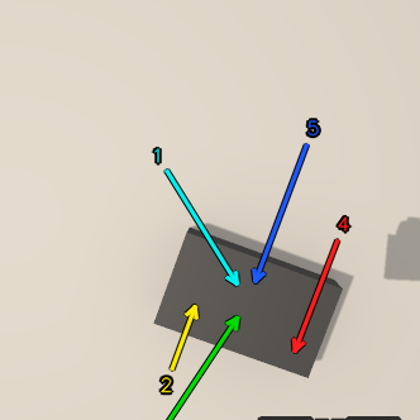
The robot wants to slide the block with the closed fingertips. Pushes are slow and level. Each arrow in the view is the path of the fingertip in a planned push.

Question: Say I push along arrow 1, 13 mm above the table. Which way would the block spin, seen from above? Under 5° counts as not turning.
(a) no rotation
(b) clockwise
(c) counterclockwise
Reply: c
